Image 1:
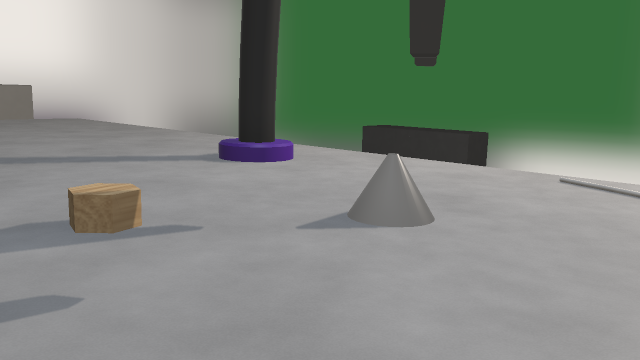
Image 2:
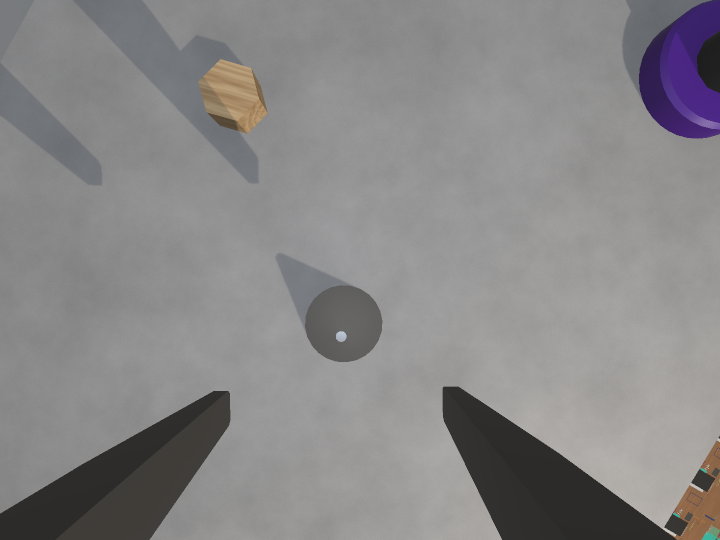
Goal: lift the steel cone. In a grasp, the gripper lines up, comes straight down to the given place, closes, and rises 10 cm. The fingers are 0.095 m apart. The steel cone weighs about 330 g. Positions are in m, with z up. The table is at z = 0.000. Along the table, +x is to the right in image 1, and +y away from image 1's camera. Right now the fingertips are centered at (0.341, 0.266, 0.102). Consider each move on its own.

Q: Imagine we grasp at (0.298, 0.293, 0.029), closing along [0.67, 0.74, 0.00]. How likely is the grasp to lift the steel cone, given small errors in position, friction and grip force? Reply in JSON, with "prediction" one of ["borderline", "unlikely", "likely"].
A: {"prediction": "unlikely"}

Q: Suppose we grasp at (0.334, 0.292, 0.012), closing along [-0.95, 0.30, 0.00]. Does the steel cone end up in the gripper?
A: No

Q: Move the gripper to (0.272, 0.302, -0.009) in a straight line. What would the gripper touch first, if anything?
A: The table
